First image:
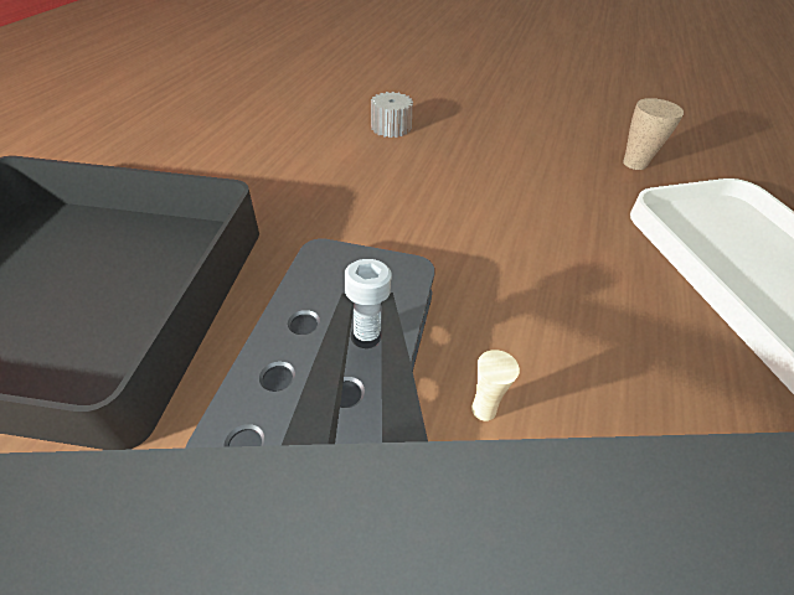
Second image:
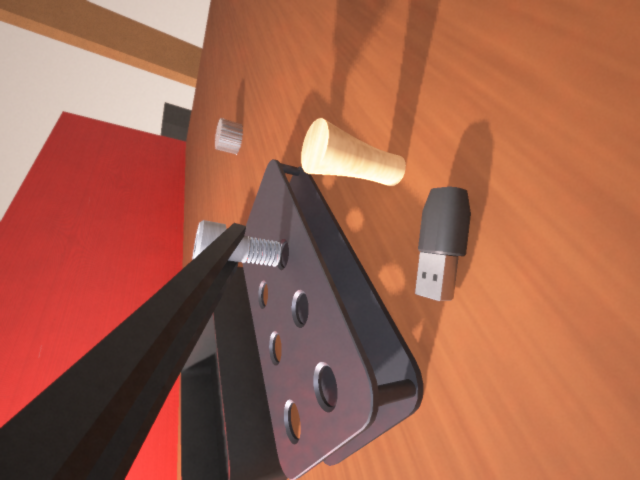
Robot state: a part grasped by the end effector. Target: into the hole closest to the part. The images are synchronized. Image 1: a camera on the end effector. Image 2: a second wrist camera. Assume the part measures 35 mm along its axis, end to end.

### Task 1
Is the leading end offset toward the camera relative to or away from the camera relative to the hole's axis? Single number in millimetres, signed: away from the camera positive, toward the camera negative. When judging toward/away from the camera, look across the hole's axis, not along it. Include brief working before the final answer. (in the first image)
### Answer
The first image: leading end at [366, 332], hole at [367, 335]
The second image: leading end at [277, 254], hole at [282, 254]
Let g be the gap along the axis, d the offset away from the first image's camera, and s the offset to the right in the first image
s ≈ 0.0 mm
In the first image it looks 1.6 mm out along the axis: 0.62 g + 0.78 d = 1.6
In the second image it looks 2.4 mm out along the axis: 0.92 g + 0.35 d - 0.18 s = 2.4
Solving: g = 2.6 mm, d = 0.0 mm
Final answer: 0.0
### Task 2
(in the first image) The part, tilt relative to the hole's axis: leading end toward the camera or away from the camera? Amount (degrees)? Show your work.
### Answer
If it were straight, the part would be seen about 39° from end-on
It's seen about 44° from end-on
Its back end leans 44 - 39 = 5° away from the camera, so its leading end points toward the camera
Final answer: Toward, 5 degrees
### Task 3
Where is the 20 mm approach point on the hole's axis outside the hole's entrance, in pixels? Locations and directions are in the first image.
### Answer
[366, 306]
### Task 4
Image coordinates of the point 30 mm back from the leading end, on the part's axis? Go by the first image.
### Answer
[368, 280]
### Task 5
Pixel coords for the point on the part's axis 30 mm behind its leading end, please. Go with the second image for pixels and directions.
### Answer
[208, 243]
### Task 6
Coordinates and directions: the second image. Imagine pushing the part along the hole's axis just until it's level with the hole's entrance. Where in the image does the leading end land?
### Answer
[282, 254]
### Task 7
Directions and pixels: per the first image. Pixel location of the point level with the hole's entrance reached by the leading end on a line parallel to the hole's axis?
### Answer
[366, 335]
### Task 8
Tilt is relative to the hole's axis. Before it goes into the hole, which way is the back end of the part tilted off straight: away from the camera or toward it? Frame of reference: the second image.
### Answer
The back end is tilted 4° away from the camera.
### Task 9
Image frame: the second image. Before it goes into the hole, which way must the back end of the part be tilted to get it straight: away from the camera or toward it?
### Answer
The back end must be tilted 4° toward the camera.
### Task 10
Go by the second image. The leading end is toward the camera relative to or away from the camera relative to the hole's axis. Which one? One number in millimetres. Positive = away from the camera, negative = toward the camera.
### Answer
0.0
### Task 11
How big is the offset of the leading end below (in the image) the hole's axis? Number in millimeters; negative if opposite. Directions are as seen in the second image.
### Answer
0.0
